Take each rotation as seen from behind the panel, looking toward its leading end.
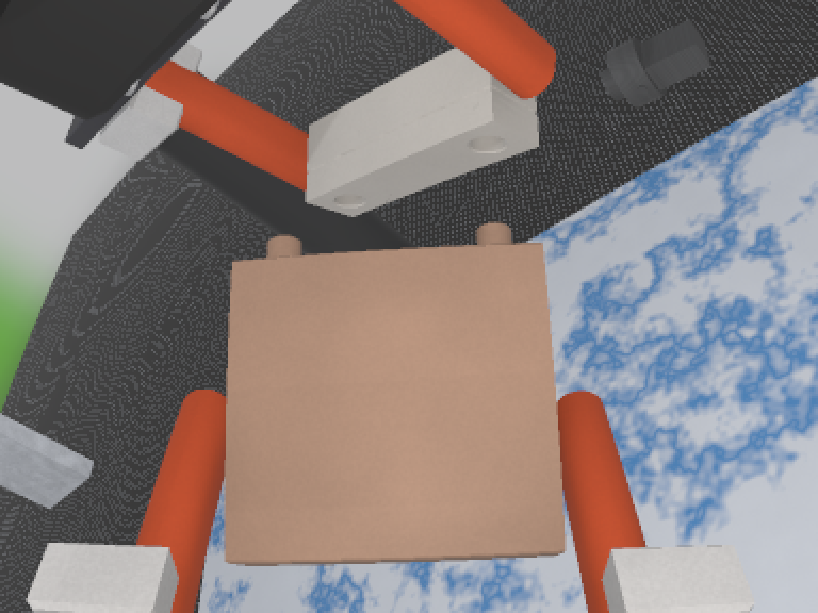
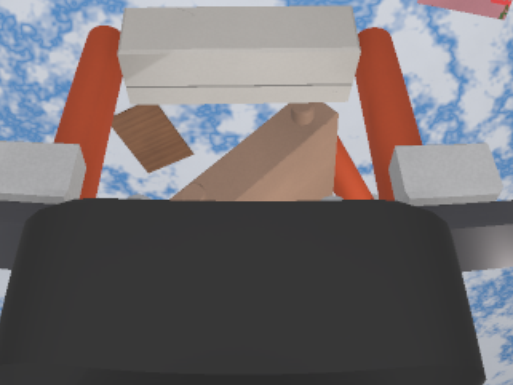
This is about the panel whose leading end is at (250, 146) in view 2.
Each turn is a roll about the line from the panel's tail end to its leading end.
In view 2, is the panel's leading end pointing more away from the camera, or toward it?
Toward

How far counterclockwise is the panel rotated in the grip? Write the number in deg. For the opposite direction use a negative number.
5
